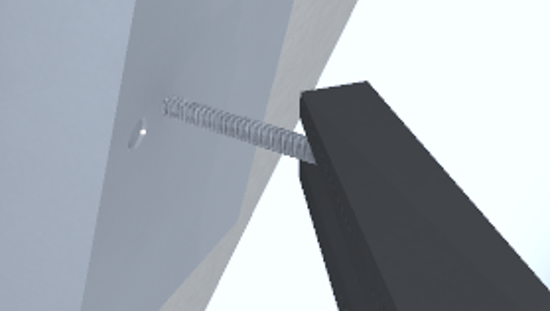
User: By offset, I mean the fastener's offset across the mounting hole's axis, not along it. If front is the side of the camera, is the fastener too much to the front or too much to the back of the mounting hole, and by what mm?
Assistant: Too much to the back, 5.0 mm.
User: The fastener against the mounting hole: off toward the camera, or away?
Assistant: away
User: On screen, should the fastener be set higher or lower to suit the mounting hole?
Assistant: lower
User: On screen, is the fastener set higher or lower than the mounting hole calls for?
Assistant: higher
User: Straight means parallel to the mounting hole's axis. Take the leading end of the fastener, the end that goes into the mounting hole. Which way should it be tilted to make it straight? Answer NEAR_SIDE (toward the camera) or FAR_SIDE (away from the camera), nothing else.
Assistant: NEAR_SIDE
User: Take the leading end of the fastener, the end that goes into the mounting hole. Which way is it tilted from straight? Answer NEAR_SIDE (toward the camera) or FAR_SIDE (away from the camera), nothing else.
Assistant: FAR_SIDE
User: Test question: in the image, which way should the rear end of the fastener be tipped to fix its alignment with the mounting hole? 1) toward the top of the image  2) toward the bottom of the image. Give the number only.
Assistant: 2
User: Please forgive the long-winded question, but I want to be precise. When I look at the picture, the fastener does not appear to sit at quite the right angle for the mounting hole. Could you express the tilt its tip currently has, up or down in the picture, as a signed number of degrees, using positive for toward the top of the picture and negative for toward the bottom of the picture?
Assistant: -3.8°
